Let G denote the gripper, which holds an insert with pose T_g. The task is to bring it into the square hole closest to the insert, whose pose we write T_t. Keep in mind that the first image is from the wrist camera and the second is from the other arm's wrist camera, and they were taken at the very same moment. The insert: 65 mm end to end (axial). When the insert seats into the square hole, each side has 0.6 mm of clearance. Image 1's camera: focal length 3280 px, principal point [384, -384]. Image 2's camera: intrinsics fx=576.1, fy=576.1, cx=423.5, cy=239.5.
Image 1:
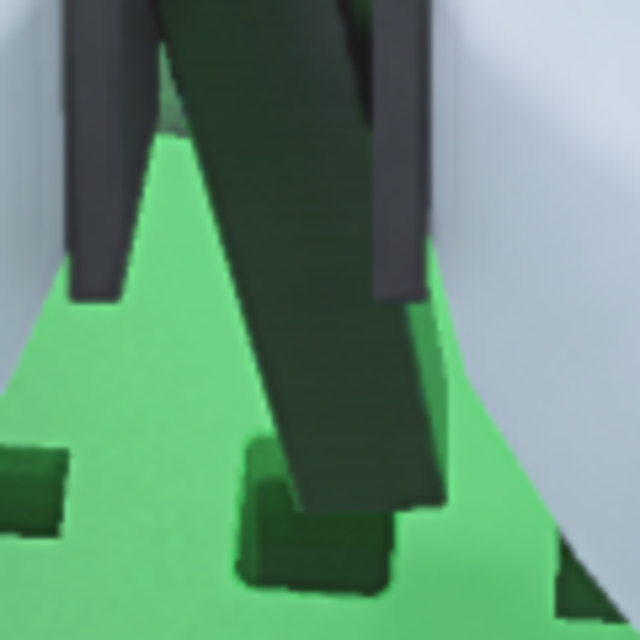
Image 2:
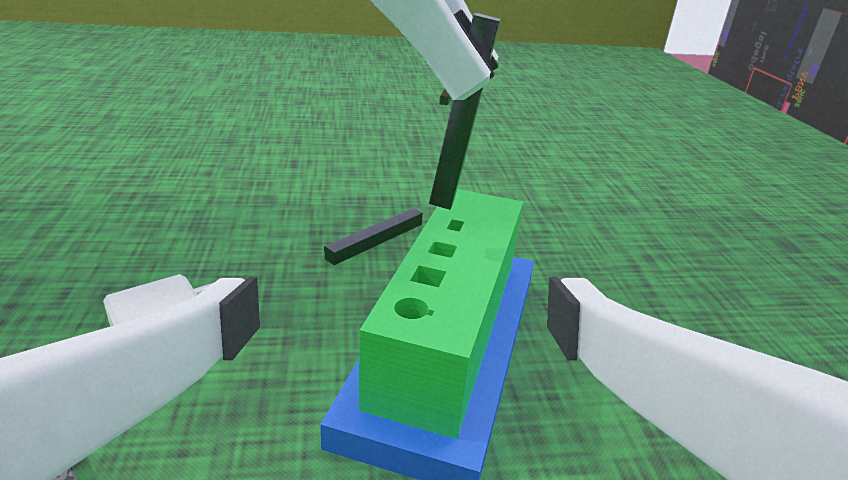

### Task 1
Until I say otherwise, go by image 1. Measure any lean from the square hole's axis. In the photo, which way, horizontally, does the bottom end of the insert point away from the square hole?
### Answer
Right
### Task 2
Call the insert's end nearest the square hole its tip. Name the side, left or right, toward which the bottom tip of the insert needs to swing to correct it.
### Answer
left
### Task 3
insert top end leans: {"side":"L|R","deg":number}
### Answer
{"side":"L","deg":5.3}
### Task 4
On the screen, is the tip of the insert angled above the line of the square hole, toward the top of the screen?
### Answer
No
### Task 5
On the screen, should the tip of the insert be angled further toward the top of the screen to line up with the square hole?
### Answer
Yes
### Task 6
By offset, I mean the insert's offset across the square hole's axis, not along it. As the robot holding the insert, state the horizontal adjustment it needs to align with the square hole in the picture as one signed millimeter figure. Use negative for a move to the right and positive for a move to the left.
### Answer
+3 mm
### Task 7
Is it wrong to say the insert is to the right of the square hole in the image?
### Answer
No
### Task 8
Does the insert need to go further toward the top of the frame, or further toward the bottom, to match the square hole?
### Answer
Further toward the top
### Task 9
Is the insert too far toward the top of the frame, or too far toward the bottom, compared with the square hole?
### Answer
Too far toward the bottom
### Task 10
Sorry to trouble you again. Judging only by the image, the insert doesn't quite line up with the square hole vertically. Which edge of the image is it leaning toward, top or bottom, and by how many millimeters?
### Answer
Bottom, 2 mm
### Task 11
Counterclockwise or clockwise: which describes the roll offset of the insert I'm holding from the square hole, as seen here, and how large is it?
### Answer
Counterclockwise, 4.1°.
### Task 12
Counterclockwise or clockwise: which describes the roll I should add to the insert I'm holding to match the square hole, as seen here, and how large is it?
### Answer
Clockwise, 4.1°.
